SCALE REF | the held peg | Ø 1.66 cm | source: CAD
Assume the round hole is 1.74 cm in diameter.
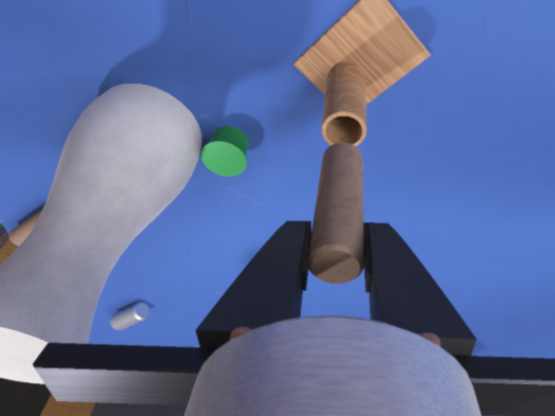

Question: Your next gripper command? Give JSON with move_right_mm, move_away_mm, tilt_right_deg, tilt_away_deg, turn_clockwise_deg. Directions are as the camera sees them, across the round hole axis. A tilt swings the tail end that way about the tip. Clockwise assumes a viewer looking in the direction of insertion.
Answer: {"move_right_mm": 0.1, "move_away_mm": 6.3, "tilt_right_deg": 1, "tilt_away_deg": 7, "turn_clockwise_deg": 0}
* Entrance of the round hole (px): (344, 131)
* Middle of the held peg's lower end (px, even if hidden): (342, 158)
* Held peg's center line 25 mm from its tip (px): (340, 195)
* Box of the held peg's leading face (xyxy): [325, 143, 360, 173]
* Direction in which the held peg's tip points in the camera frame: [0.06, -0.61, 0.79]
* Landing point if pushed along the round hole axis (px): (344, 120)
